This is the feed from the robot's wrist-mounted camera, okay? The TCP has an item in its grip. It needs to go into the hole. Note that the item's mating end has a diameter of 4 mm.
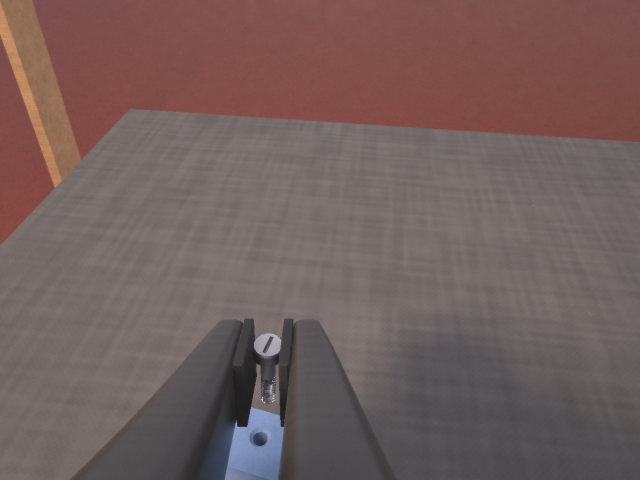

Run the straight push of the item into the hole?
No. Tilt the item's top 2° left and 3° away from the camera, pivoting on its tip. Move the item 0.0033 m left and 0.0021 m away from the camera. Then guide it straight in.
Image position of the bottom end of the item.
[268, 397]
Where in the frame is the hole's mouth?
[260, 437]
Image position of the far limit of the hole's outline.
[259, 430]
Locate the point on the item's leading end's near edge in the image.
[269, 404]
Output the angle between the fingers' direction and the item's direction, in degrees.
71
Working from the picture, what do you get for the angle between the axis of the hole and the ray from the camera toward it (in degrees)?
31
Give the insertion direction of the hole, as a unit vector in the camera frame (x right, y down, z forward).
[-0.02, 0.78, 0.62]
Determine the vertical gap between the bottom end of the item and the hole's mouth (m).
0.0219
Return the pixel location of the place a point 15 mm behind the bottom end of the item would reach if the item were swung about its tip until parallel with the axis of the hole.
[265, 362]
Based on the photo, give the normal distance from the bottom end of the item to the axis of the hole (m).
0.0039
